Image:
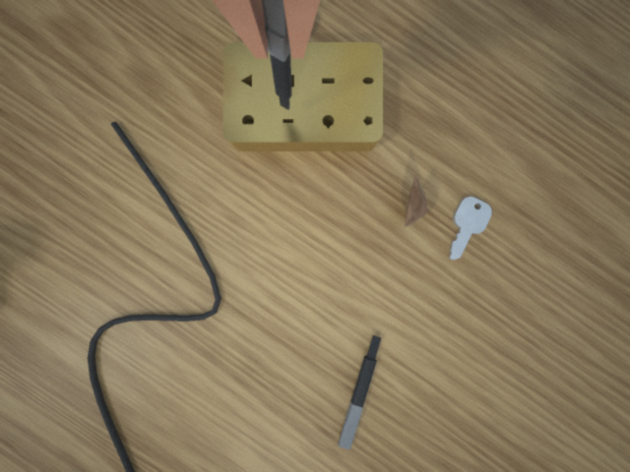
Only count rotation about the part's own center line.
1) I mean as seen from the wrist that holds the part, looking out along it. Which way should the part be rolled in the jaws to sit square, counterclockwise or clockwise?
counterclockwise
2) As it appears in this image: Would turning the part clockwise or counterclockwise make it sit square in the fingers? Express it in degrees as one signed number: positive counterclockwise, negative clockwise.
+29
